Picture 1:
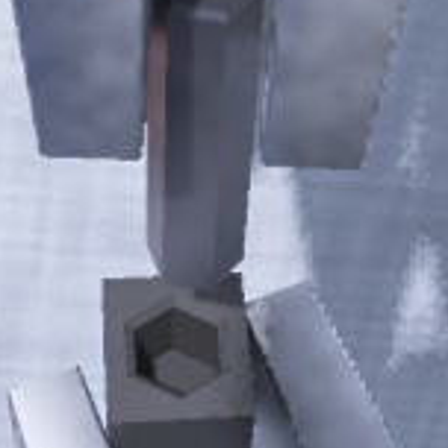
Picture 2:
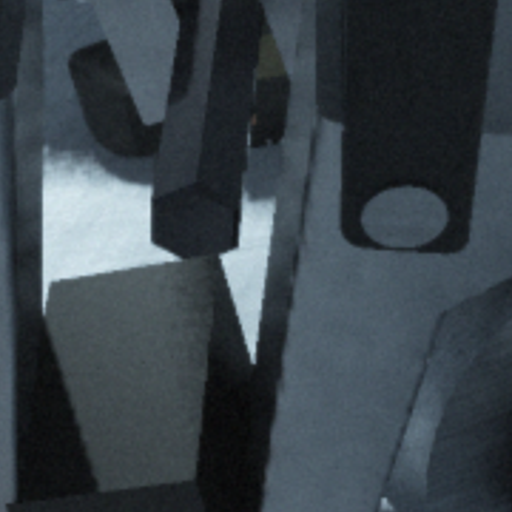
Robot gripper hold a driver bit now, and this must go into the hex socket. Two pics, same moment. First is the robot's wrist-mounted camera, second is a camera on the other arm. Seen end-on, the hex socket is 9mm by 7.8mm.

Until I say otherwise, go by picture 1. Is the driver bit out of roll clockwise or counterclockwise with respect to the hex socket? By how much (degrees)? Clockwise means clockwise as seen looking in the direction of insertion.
Counterclockwise, 15°

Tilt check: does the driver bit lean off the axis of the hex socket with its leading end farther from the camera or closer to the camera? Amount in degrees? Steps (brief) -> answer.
If it were straight, the driver bit would be seen about 28° from end-on
It's seen about 30° from end-on
Its tail end leans 30 - 28 = 2° farther from the camera, so its leading end points closer to the camera
Answer: Closer, 2°

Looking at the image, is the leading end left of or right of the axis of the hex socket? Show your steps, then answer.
Leading end at (194, 253), hex socket at (177, 345)
Gap along the axis ≈ 15.5 mm
Pushed straight in, it lands at (190, 333)
Its miss has a component of 12.7 px right
Scale that way ≈ 10.95 px/mm
Offset = 12.7 / 10.95 = 1.2 mm
Answer: Right

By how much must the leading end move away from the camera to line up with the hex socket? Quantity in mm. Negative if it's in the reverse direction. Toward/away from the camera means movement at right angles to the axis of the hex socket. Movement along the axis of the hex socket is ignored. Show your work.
Picture 1: leading end at (194, 253), hex socket at (177, 345)
Picture 2: leading end at (194, 228), hex socket at (159, 341)
Let g be the gap along the axis, d the offset away from picture 1's camera, and s the offset to the right in picture 1
s ≈ 1.2 mm
In picture 1 it looks 7.9 mm out along the axis: 0.43 g + 0.9 d - 0.01 s = 7.9
In picture 2 it looks 9.6 mm out along the axis: 0.65 g - 0.68 d + 0.35 s = 9.6
Solving: g = 15.5 mm, d = 1.4 mm
Answer: -1.4

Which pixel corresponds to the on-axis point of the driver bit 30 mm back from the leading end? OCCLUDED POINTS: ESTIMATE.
(203, 51)

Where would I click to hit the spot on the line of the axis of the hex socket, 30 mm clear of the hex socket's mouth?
(183, 180)

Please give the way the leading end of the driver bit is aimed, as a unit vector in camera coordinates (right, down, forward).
[-0.01, 0.56, 0.83]

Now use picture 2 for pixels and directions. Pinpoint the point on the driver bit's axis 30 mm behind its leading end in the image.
(219, 39)

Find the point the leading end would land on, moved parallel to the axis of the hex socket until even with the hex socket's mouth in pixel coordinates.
(179, 350)

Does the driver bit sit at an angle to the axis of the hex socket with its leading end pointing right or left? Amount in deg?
0°

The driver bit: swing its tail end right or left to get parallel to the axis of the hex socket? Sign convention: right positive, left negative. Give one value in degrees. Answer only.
0

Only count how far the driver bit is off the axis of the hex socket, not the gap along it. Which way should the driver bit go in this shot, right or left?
It should go left.
